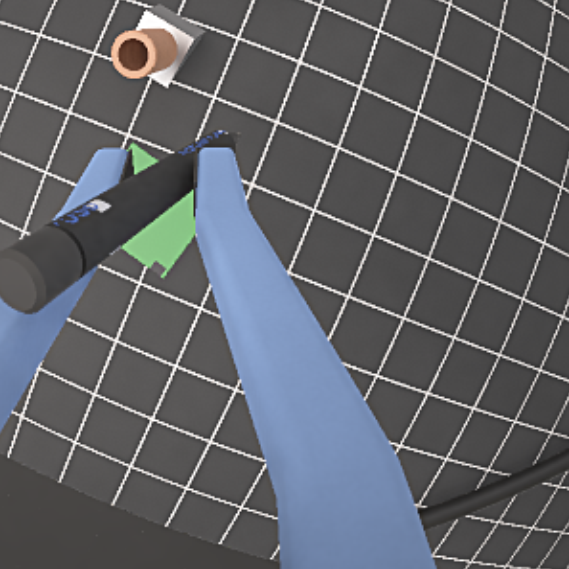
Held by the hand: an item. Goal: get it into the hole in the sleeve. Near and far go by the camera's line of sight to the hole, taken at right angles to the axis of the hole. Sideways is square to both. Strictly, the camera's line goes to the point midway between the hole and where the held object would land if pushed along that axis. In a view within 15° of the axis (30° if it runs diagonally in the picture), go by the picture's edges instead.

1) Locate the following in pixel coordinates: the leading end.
[239, 134]
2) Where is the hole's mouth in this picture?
[133, 54]
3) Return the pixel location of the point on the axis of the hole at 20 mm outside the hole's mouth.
[108, 61]
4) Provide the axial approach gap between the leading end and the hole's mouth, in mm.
6.5
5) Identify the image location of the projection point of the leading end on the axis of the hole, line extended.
[125, 56]
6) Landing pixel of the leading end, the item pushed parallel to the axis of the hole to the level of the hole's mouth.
[243, 129]
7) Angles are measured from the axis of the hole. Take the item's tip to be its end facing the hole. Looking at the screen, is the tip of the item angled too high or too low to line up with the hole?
Too low
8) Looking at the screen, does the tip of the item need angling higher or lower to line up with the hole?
Higher
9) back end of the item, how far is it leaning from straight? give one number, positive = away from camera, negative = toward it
+2°
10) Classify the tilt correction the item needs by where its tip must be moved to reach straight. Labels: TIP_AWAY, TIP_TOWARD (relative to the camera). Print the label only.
TIP_AWAY
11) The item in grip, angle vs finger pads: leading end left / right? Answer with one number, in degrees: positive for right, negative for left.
19
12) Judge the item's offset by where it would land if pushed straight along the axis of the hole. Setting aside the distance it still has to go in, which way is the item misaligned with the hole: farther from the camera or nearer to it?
Nearer
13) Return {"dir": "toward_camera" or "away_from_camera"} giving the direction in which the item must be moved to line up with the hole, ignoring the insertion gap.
{"dir": "away_from_camera"}
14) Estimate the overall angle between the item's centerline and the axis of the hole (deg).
5
